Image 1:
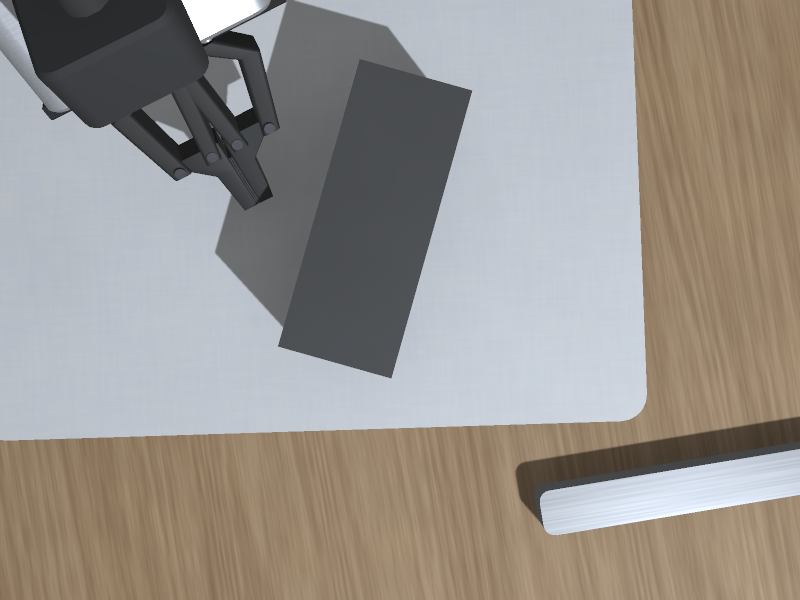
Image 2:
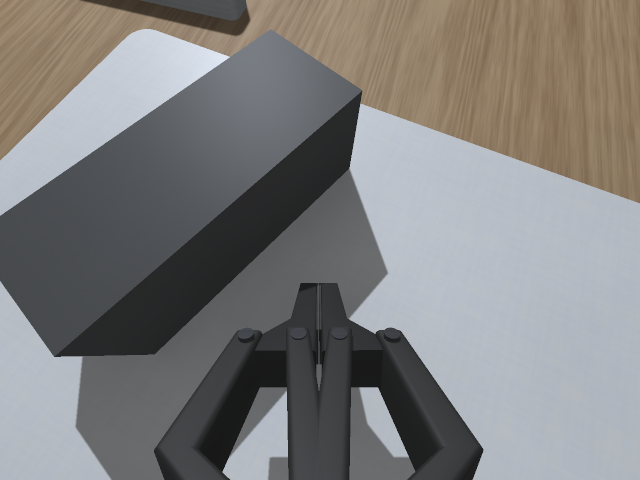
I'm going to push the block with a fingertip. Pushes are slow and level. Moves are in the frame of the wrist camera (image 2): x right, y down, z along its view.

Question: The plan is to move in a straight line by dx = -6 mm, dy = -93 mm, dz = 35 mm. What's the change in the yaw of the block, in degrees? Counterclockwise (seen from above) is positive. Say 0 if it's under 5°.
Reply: 31

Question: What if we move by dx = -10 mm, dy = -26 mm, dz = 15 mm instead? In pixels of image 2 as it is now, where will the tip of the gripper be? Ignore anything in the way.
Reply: (297, 233)
